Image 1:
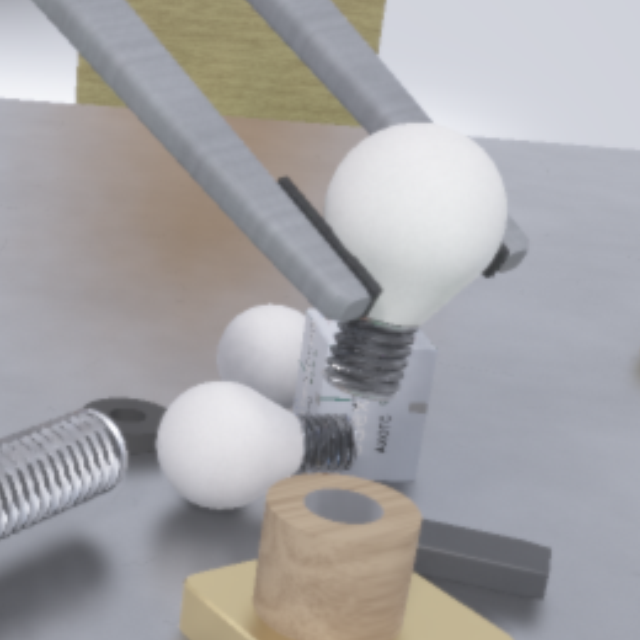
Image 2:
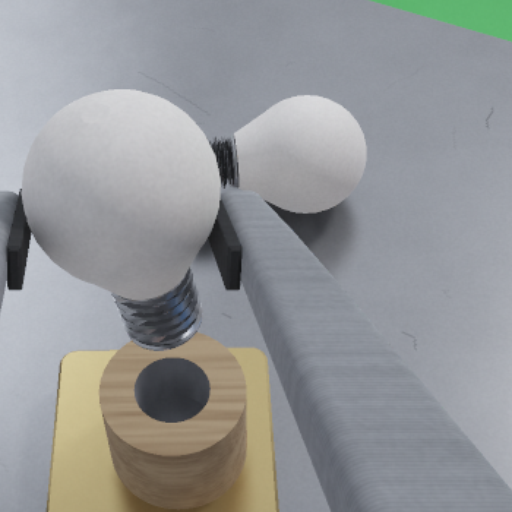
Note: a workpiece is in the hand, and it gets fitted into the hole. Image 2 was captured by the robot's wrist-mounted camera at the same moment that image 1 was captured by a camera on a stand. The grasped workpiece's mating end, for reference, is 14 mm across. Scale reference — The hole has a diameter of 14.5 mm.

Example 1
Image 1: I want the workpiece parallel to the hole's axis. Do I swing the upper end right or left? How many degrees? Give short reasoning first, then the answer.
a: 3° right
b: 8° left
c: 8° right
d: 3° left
Bottom at (358, 386)
30 mm back along its center line: (411, 222)
If it were straight, that would be at (384, 219)
The difference has a component of 26.6 px right
At about 6.1 px/mm, that's 26.6 / 6.1 = 4.4 mm
Its upper end leans asin(4.4 / 30) = 8° that way, so its bottom points left
Answer: b

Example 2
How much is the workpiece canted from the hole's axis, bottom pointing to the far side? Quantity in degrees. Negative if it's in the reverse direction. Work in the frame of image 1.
-3
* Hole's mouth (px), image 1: (343, 505)
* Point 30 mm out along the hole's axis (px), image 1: (367, 350)
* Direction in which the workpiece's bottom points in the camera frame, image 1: [-0.23, 0.91, 0.33]
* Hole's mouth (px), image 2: (172, 389)
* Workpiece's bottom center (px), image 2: (164, 320)
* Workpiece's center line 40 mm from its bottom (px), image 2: (106, 147)
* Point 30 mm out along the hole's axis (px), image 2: (161, 292)
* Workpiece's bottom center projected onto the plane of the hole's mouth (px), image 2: (172, 392)
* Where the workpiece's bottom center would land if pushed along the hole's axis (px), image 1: (340, 504)
